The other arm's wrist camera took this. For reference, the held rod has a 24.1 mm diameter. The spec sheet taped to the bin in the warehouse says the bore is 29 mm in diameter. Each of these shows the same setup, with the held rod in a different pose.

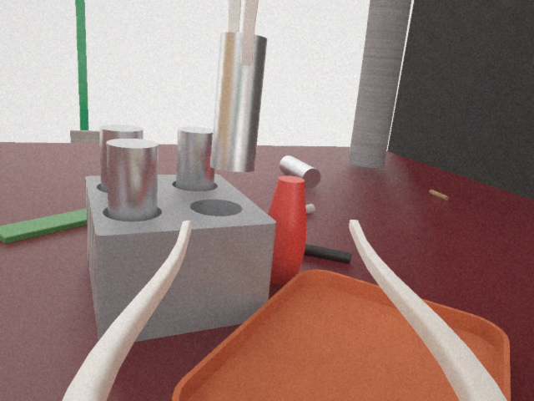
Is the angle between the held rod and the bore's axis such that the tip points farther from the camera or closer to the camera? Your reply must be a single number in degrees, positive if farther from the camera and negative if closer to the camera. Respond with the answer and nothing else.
-5

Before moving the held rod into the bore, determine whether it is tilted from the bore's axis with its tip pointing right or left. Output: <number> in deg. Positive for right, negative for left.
-1

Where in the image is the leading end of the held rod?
[232, 168]

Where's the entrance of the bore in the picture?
[216, 207]

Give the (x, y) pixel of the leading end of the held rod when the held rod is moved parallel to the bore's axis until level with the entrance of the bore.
[229, 206]

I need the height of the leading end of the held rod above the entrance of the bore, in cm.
2.23 cm

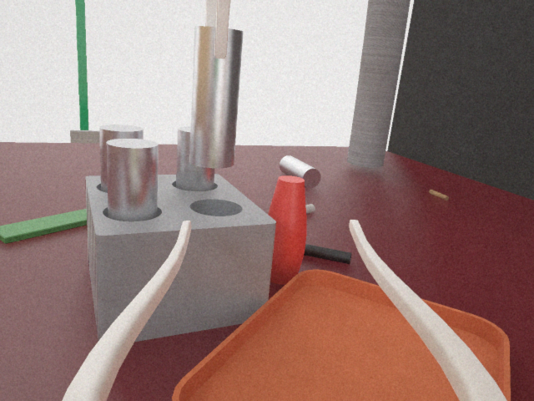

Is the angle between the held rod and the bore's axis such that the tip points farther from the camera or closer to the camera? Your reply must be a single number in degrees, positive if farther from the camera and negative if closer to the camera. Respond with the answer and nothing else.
0

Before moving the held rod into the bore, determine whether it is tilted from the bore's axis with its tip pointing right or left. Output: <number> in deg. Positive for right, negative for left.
0

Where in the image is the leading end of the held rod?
[211, 162]

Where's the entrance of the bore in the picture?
[216, 207]

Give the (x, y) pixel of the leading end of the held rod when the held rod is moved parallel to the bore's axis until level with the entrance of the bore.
[209, 205]

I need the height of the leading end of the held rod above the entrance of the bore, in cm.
2.41 cm

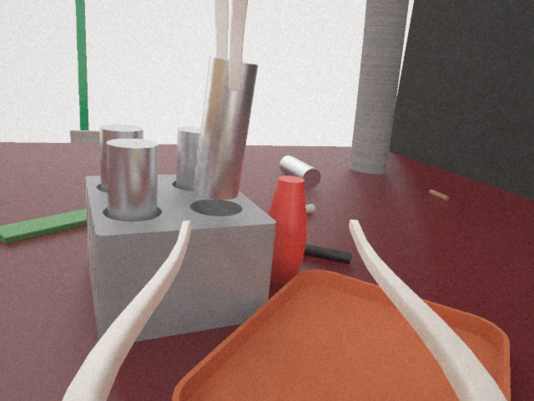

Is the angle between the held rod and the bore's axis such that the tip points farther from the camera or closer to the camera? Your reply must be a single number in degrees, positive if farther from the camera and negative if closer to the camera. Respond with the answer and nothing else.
2

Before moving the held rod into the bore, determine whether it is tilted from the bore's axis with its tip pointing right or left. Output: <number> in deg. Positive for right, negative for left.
-4

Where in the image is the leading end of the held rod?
[216, 191]

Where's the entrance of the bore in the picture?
[216, 207]

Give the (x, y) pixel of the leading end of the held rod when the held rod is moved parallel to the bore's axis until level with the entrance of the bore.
[214, 209]

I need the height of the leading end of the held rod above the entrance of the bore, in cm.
1.03 cm

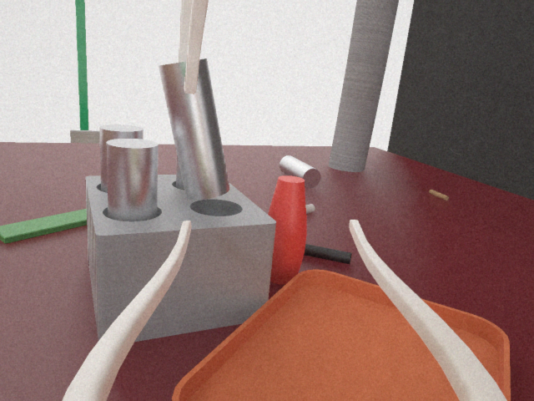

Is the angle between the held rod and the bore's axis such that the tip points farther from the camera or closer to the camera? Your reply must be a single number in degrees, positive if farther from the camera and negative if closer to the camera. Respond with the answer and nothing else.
0

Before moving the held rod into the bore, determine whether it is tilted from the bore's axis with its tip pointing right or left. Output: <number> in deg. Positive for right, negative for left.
13

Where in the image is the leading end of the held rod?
[208, 192]

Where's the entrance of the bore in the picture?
[216, 207]

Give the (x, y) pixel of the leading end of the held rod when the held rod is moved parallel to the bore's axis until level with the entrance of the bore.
[207, 207]

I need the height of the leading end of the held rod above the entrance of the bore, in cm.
0.89 cm
